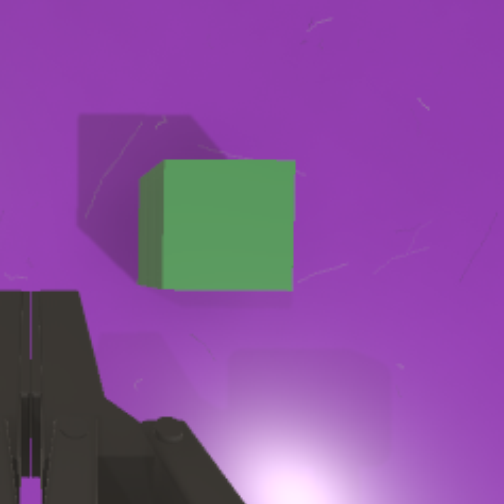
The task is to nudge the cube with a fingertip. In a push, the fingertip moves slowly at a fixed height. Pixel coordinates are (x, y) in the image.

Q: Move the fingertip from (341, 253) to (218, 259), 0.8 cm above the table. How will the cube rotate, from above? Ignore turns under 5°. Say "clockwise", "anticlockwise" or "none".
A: clockwise

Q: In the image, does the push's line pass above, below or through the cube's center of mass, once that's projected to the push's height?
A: Below it

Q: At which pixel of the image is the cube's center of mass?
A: (208, 229)
